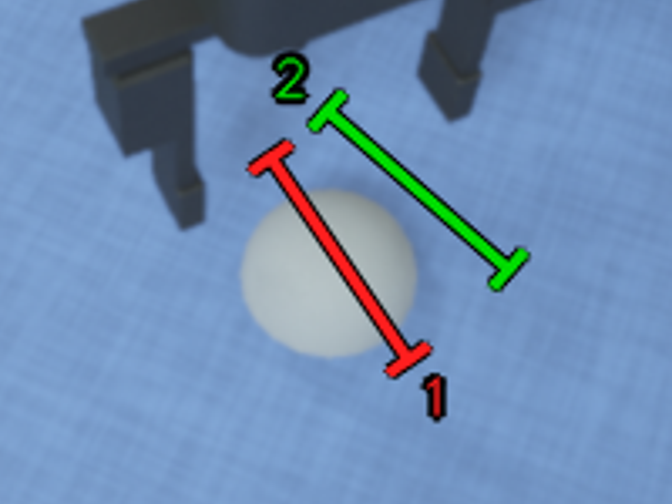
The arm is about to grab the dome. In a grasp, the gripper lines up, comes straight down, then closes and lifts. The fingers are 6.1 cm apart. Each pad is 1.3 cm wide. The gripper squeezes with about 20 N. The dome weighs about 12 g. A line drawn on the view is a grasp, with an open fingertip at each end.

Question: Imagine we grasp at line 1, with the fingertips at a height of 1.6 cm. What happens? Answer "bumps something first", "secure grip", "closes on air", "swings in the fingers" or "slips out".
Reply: slips out
